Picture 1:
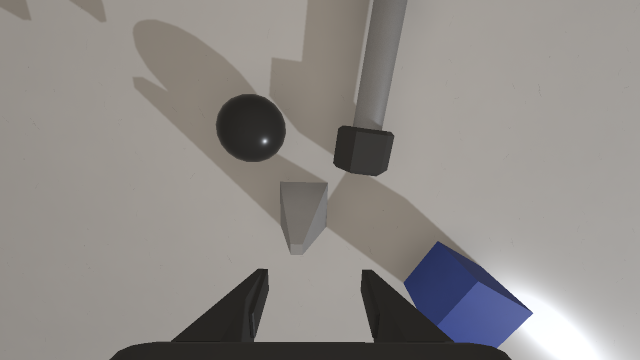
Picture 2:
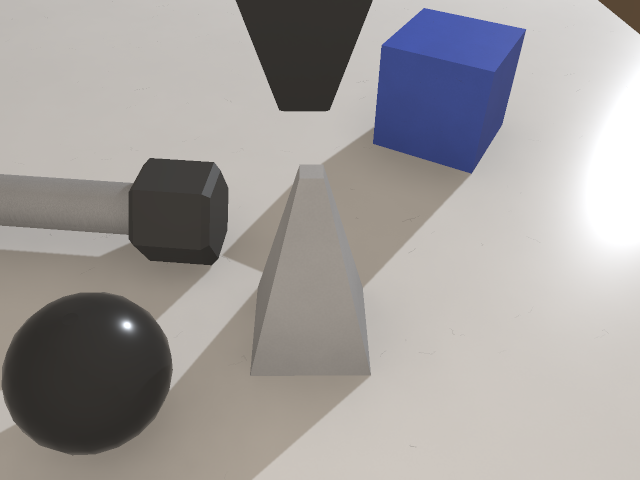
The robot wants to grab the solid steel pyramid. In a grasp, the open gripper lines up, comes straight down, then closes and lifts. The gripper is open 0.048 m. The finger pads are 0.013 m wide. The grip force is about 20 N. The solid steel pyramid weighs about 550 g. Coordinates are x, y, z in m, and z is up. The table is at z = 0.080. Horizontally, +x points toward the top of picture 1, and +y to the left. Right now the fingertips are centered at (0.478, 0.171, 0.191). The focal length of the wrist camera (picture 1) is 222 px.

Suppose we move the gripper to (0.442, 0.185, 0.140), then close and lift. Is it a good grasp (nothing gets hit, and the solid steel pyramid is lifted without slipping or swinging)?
No.

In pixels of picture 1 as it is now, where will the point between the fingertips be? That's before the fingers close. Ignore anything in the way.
(298, 274)

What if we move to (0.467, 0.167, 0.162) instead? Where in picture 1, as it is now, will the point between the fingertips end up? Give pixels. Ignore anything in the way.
(321, 264)

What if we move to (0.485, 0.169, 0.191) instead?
(319, 268)

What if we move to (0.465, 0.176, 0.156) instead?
(309, 259)

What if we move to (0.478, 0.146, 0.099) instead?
(343, 209)

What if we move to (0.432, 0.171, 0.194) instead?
(315, 352)

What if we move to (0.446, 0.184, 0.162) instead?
(297, 290)

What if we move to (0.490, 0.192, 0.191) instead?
(273, 260)
